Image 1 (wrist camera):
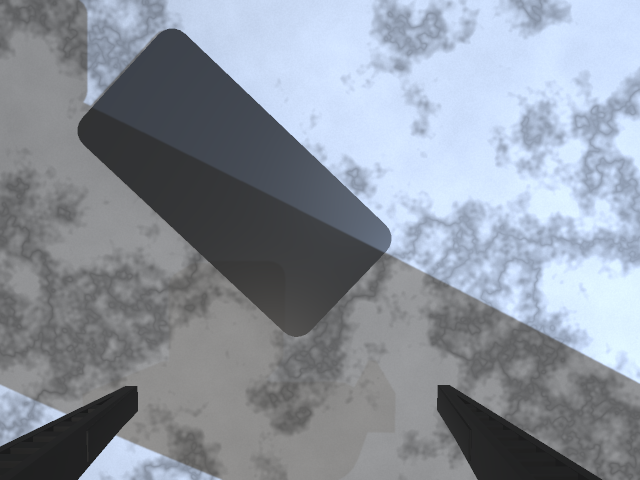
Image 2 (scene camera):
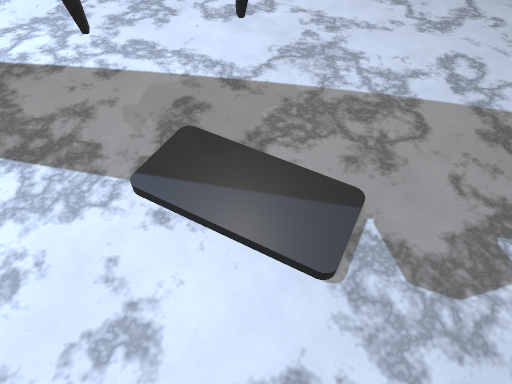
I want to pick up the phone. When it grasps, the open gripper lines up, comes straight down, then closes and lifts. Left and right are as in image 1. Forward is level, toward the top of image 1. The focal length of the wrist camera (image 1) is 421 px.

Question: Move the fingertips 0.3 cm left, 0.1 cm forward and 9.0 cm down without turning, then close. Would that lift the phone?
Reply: No.

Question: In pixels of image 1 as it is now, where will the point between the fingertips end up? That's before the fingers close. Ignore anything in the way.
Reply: (295, 323)

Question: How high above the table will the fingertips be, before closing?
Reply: 0.5 cm

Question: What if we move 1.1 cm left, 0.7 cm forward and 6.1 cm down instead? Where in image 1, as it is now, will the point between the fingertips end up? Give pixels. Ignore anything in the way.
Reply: (273, 326)

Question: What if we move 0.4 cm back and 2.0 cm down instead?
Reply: (291, 385)

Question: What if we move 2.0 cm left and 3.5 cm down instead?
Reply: (243, 360)

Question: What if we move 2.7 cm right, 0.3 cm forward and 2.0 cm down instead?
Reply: (369, 367)

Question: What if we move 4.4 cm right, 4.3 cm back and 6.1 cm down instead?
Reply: (395, 434)

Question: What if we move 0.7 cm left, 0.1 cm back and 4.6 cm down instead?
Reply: (279, 354)

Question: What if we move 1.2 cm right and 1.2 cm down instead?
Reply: (327, 382)
